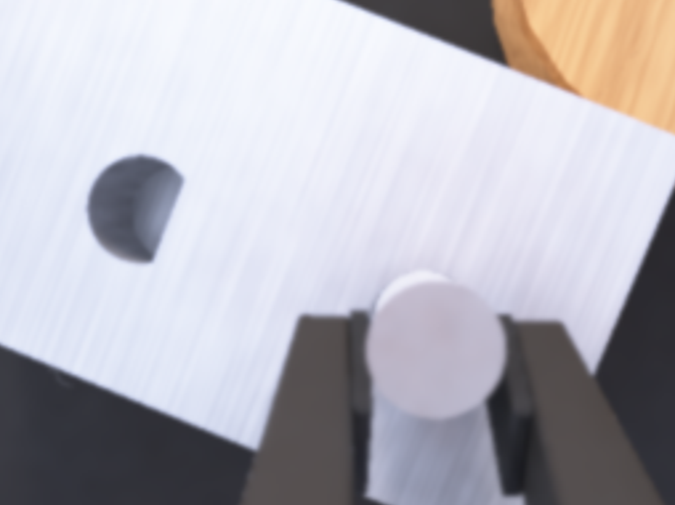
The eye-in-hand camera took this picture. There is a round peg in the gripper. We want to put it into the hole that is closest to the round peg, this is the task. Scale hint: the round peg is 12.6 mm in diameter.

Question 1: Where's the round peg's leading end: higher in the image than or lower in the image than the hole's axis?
Higher

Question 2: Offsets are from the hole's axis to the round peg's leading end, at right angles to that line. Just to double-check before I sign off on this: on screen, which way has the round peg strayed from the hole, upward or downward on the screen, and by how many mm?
Upward, 1.0 mm

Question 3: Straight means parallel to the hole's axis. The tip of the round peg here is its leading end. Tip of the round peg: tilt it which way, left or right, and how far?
3.1° to the right

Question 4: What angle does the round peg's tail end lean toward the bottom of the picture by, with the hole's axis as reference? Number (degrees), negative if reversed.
0.0
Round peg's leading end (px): [423, 320]
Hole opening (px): [423, 325]
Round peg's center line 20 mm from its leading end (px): [427, 330]
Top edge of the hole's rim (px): [423, 270]
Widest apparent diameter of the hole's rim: 110 px
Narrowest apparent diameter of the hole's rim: 109 px
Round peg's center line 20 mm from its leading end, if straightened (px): [417, 329]
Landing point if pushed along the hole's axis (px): [424, 317]
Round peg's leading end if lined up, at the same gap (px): [422, 328]
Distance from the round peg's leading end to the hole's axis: 1.0 mm
